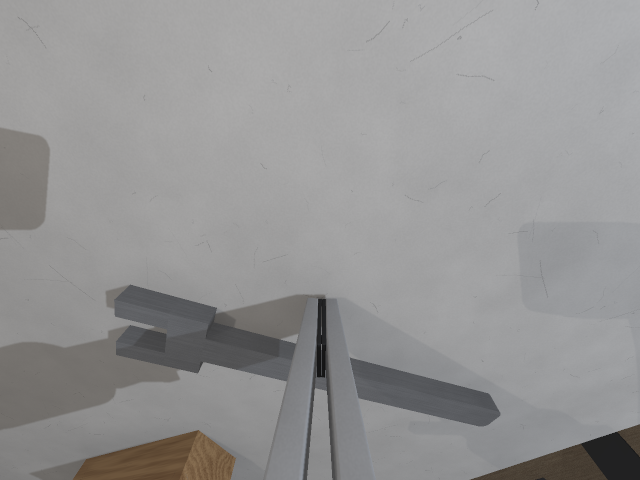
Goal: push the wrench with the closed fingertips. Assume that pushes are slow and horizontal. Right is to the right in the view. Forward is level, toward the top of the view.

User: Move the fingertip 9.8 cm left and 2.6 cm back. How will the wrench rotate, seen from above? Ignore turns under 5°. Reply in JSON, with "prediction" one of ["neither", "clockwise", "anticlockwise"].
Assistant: {"prediction": "anticlockwise"}

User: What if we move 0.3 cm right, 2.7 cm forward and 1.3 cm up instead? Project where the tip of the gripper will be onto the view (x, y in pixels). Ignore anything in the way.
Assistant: [327, 291]

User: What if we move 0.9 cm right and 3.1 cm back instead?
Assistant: [336, 354]
